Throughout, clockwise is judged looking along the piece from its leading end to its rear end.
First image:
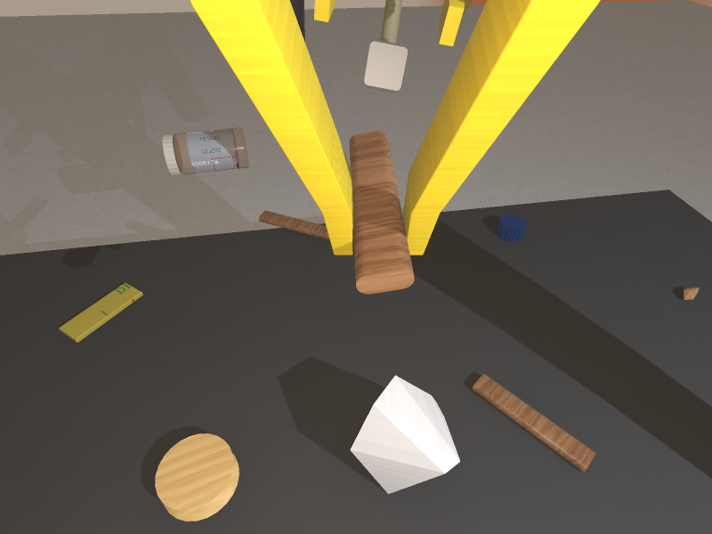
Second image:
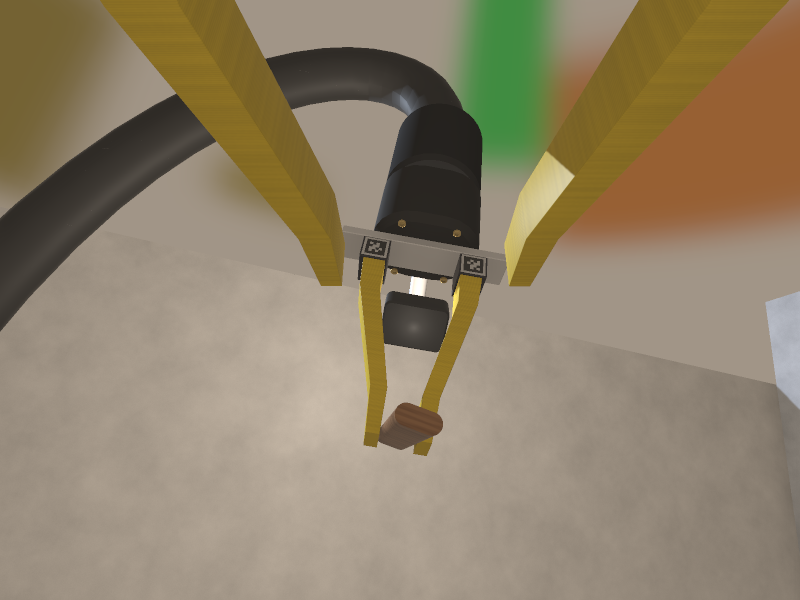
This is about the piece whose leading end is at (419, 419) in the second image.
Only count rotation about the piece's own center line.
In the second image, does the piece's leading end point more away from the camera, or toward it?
Toward
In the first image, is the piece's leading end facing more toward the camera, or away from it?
Away
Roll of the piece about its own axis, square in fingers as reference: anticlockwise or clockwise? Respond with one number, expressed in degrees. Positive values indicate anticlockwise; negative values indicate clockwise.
-10
